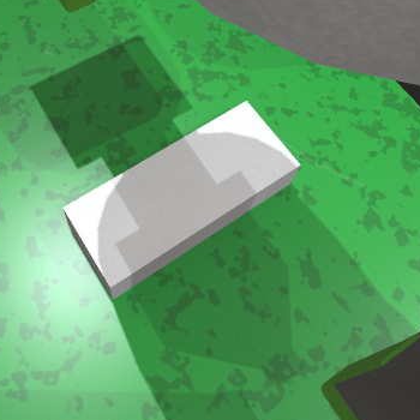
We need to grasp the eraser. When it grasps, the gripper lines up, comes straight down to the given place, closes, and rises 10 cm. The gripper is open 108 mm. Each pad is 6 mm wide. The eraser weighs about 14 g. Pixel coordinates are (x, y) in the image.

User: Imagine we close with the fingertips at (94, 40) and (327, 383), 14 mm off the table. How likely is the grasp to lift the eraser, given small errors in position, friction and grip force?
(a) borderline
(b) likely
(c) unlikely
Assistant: a
